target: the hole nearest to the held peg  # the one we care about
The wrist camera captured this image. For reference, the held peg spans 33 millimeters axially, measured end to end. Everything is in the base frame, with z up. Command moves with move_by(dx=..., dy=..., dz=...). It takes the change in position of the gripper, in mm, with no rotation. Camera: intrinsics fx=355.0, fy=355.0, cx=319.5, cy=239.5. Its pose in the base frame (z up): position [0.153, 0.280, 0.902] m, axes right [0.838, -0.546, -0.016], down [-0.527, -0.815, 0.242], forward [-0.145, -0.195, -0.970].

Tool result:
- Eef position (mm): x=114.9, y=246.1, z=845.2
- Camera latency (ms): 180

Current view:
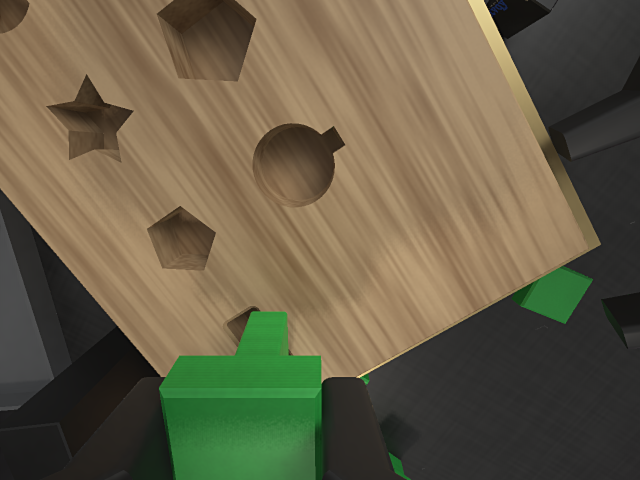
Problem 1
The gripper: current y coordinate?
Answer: 246.1
